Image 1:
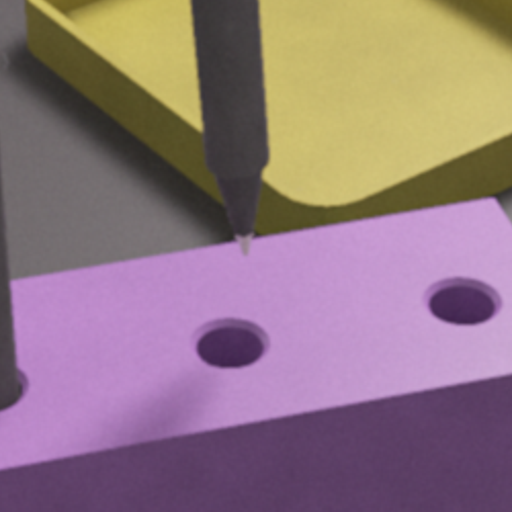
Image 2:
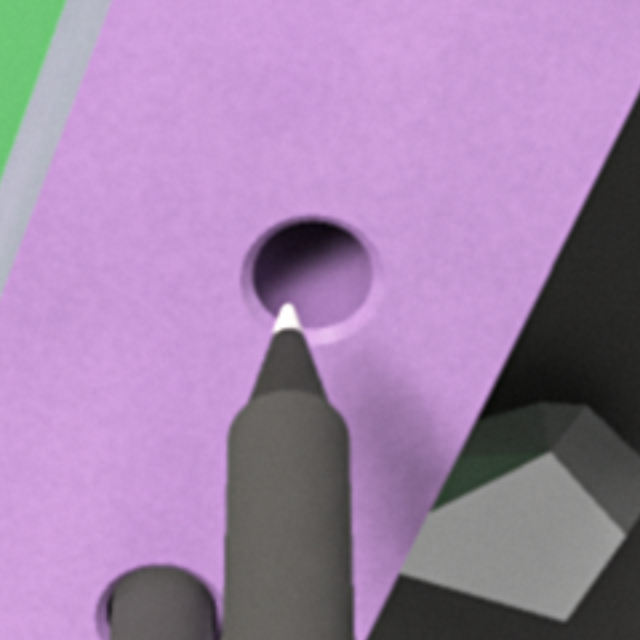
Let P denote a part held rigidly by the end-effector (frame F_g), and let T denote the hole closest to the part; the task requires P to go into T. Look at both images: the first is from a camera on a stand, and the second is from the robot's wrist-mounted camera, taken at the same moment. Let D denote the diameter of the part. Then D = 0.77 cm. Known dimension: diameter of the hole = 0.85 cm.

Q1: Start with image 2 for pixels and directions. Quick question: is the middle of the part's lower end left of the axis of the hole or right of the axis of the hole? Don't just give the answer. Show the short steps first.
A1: Leading end at (288, 309), hole at (312, 280)
Gap along the axis ≈ 11.2 mm
Pushed straight in, it lands at (289, 233)
Its miss has a component of 23.3 px left
Scale that way ≈ 14.36 px/mm
Offset = 23.3 / 14.36 = 1.6 mm
Answer: Left

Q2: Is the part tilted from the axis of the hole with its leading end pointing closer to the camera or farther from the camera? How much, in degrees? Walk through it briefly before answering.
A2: If it were straight, the part would be seen about 28° from end-on
It's seen about 34° from end-on
Its back end leans 34 - 28 = 6° farther from the camera, so its leading end points closer to the camera
Answer: Closer, 6°

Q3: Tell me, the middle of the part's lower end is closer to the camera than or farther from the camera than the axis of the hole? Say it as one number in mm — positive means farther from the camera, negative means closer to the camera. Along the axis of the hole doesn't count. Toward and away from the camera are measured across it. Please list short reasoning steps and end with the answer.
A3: Image 2: leading end at (288, 309), hole at (312, 280)
Image 1: leading end at (245, 254), hole at (229, 343)
Let g be the gap along the axis, d the offset away from image 2's camera, and s the offset to the right in image 2
s ≈ -1.6 mm
In image 2 it looks 1.9 mm out along the axis: 0.46 g + 0.89 d + 0.01 s = 1.9
In image 1 it looks 10.9 mm out along the axis: 0.78 g - 0.39 d - 0.5 s = 10.9
Solving: g = 11.1 mm, d = -3.6 mm
Answer: -3.6

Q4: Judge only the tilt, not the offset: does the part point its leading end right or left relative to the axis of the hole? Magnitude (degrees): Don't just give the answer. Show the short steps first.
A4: Leading end at (288, 309)
30 mm back along its center line: (288, 594)
If it were straight, that would be at (285, 554)
The difference has a component of 3.5 px right
At about 17.1 px/mm, that's 3.5 / 17.1 = 0.2 mm
Its back end leans asin(0.2 / 30) = 0° that way
Answer: 0°
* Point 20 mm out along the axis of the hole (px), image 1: (230, 212)
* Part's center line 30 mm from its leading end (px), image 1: (228, 51)
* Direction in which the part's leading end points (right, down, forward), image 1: [0.10, 0.71, 0.70]
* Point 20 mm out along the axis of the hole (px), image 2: (312, 425)
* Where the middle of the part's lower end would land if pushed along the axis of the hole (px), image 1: (244, 325)
